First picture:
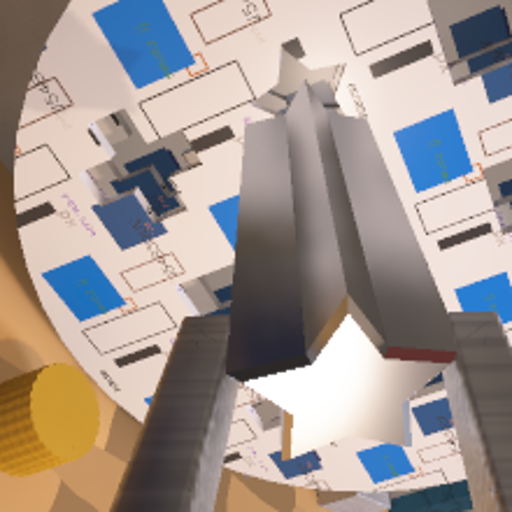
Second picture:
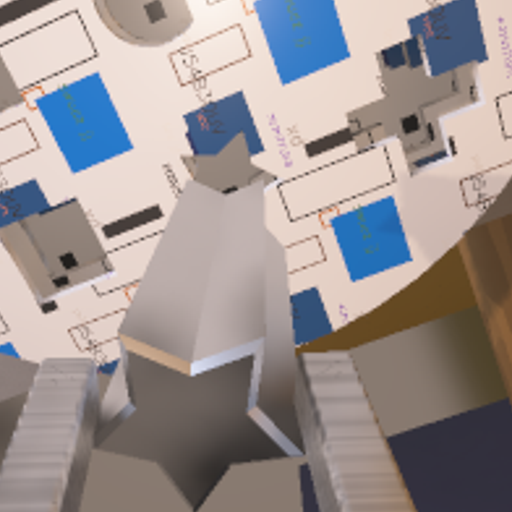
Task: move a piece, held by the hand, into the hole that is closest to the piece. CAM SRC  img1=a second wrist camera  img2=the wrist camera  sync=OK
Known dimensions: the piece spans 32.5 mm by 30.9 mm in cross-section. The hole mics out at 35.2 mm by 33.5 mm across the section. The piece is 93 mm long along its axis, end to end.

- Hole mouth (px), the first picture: [304, 99]
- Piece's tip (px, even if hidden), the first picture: [307, 138]
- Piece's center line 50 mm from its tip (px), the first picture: [322, 234]
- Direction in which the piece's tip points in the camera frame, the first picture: [-0.12, -0.52, 0.84]
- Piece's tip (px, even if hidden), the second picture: [226, 227]
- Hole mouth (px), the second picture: [228, 184]
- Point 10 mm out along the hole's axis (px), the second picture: [229, 193]
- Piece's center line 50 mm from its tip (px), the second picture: [213, 302]
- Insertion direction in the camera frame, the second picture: [-0.01, -0.43, 0.90]
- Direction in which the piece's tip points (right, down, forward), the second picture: [0.07, -0.39, 0.92]
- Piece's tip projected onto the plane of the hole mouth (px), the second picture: [222, 186]
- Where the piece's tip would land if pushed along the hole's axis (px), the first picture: [309, 97]
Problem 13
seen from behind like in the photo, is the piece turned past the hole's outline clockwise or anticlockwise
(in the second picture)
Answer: clockwise
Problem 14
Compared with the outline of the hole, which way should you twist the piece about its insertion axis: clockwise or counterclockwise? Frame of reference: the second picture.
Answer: Twist it counterclockwise.
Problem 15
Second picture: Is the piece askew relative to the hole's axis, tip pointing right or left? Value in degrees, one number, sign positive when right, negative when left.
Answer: 4.4
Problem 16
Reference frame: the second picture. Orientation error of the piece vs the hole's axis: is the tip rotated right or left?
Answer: Right
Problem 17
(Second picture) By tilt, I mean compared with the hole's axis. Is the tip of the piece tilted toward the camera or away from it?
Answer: away
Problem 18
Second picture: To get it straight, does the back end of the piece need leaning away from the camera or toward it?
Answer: Away from the camera
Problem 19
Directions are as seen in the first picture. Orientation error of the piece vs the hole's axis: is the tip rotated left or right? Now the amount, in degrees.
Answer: Left, 4.9°
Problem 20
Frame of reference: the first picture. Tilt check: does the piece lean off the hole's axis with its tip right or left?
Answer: Left
